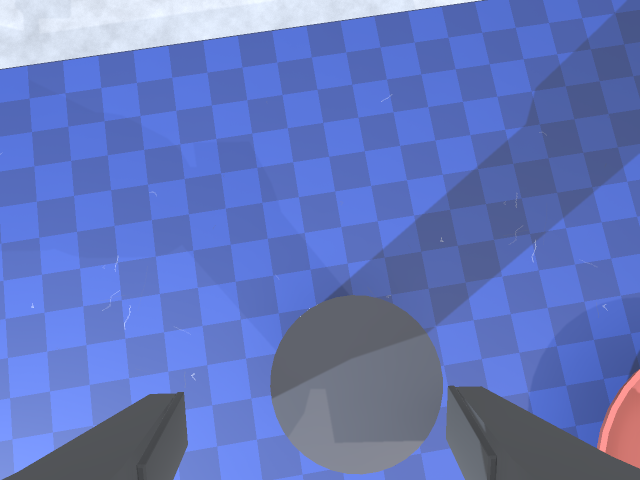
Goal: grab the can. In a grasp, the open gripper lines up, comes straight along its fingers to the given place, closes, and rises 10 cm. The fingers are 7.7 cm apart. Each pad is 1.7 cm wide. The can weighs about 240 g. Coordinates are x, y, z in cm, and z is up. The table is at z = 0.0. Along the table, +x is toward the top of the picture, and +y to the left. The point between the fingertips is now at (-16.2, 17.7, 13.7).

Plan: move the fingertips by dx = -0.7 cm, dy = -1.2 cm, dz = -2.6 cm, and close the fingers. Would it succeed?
Yes

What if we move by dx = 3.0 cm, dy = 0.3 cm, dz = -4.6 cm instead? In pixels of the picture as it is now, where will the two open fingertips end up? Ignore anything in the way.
(212, 315) and (403, 311)

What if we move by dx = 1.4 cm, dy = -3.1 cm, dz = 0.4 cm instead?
(292, 372) and (555, 366)

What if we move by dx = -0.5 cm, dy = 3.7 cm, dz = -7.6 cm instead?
(150, 392) and (319, 388)

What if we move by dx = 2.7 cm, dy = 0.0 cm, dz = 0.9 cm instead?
(182, 325) and (450, 319)

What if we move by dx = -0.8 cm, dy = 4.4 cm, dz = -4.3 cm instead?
(100, 416) and (302, 411)

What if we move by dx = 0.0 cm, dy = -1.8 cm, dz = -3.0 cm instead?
(258, 399) and (471, 394)

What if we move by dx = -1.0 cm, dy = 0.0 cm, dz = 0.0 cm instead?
(184, 454) and (447, 447)
